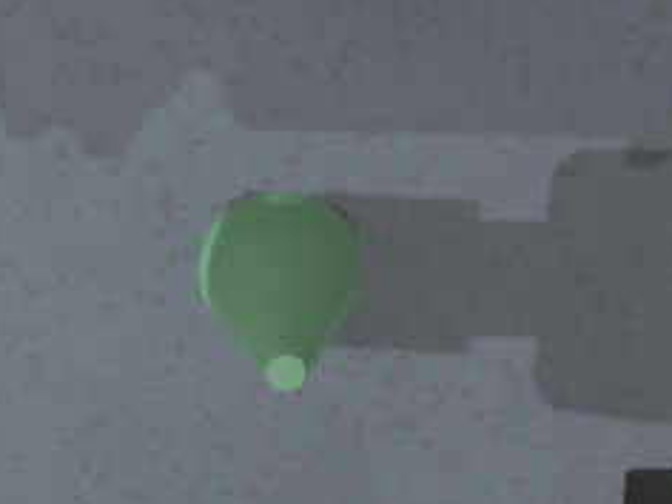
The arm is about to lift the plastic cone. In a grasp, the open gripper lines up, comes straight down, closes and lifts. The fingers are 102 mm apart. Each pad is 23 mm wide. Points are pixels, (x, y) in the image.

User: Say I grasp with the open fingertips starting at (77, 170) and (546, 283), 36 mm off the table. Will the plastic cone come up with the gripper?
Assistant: No.
